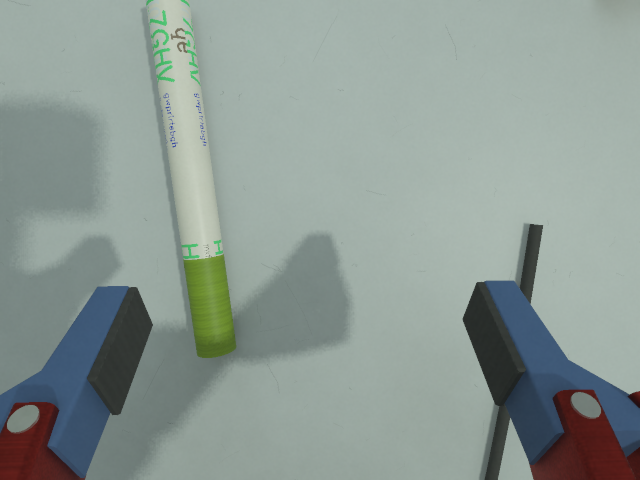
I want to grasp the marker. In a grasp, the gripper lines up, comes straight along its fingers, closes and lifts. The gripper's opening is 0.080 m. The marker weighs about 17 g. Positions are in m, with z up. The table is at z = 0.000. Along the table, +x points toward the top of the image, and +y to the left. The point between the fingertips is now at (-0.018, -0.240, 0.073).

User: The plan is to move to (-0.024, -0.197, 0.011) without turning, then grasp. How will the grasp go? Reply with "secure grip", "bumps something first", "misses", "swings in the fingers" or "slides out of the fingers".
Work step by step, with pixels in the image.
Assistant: Open fingertips: (102, 281) and (301, 278)
Their height above the table: 0.011 m
Way in: clear.
The fingers overlap it by 0.011 m from their tips.
Width at the pads: 0.016 m
Once gripped, the pads press on it about 5° from head-on.
Weight: about 17 g
Center of mass: (193, 184)
The pads can hold that.
Answer: secure grip
